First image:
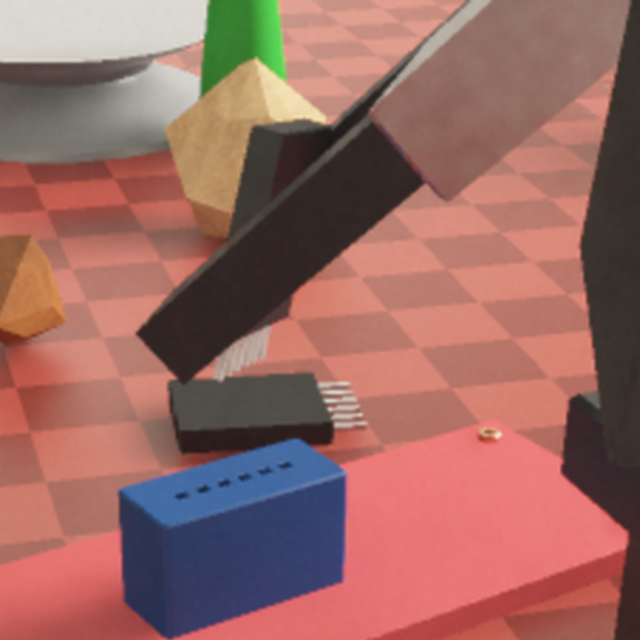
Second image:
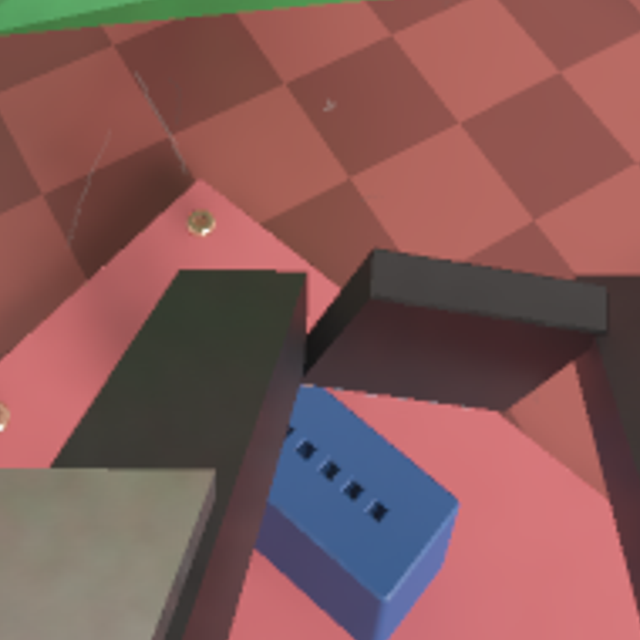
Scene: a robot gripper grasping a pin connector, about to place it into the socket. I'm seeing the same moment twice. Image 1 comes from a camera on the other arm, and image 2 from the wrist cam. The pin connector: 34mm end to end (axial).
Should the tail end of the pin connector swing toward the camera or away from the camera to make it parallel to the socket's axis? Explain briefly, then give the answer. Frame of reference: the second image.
Tip at [386, 392]
30 mm back along its center line: [478, 305]
If it were straight, that would be at [410, 248]
The difference has a component of 42.2 px toward the camera
At about 10.02 px/mm, that's 42.2 / 10.02 = 4.2 mm
Its tail end leans asin(4.2 / 30) = 8° that way, so its tip points away from the camera
Answer: away
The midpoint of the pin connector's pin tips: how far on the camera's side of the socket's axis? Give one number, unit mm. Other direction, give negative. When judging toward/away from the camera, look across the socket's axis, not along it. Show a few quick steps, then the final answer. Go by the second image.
The second image: tip at [386, 392], socket at [317, 458]
The first image: tip at [239, 368], socket at [233, 479]
Let g be the gap along the axis, d the offset away from the second image's camera, and s the offset to the right in the second image
s ≈ 6.6 mm
In the second image it looks 6.9 mm out along the axis: 0.38 g + 0.93 d - 0.05 s = 6.9
In the first image it looks 15.7 mm out along the axis: 0.89 g + 0.19 d + 0.41 s = 15.7
Solving: g = 14.2 mm, d = 2.0 mm
Answer: -2.0
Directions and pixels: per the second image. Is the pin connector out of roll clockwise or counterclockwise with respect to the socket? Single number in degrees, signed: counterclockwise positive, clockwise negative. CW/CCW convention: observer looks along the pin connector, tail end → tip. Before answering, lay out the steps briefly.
Across its tip, its midline runs from [302, 381] to [469, 404]
Matched to the socket, that would run from [324, 330] to [450, 456]
So it's rolled about 37° counterclockwise
Answer: 37
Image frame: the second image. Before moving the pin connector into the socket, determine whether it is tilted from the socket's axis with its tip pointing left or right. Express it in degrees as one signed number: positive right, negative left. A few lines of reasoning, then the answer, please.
Tip at [386, 392]
30 mm back along its center line: [478, 305]
If it were straight, that would be at [410, 248]
The difference has a component of 73.4 px right
At about 11.0 px/mm, that's 73.4 / 11.0 = 6.7 mm
Its tail end leans asin(6.7 / 30) = 13° that way, so its tip points left
Answer: -13
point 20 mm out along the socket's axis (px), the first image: [232, 348]
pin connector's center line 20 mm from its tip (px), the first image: [270, 228]
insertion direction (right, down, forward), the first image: [0.00, 0.83, 0.55]
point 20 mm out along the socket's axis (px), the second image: [324, 379]
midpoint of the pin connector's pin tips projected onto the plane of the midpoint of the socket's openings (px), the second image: [378, 447]
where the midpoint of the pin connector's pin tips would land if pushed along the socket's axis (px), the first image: [240, 458]
